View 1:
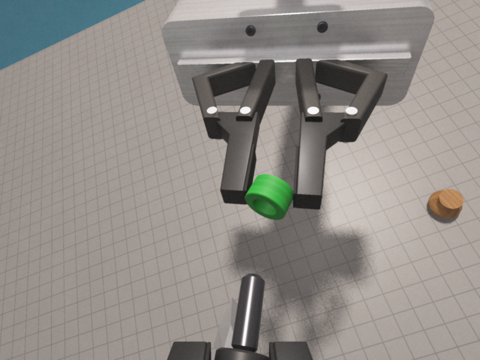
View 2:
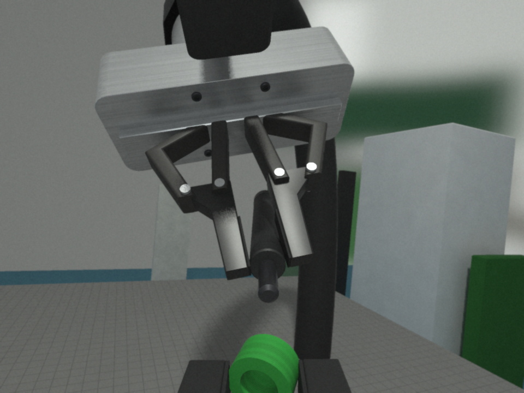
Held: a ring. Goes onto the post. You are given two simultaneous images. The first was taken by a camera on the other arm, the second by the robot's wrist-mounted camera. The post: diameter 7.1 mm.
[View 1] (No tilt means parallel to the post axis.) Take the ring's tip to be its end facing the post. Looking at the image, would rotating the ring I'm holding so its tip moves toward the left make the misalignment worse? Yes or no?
Yes

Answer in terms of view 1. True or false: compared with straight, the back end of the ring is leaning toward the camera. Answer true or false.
true

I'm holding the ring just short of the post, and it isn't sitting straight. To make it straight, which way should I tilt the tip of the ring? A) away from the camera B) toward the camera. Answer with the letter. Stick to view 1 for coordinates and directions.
B

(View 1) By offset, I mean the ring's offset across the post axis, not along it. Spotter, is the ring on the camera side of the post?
No
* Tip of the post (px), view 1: (253, 276)
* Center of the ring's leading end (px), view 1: (264, 207)
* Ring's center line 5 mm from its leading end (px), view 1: (270, 196)
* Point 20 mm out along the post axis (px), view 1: (261, 218)
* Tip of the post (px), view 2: (268, 295)
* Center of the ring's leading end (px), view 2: (270, 360)
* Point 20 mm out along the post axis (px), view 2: (270, 337)
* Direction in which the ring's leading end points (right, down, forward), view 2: [0.33, -0.24, 0.91]
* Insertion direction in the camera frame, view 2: [0.00, -0.27, 0.96]
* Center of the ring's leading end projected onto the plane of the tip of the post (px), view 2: (268, 301)
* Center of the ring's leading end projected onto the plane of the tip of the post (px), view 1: (254, 278)

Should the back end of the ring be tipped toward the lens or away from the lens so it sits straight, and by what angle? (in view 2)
Away from the lens, 2°

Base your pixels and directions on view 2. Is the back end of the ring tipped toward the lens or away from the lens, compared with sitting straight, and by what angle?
Toward the lens, 2°
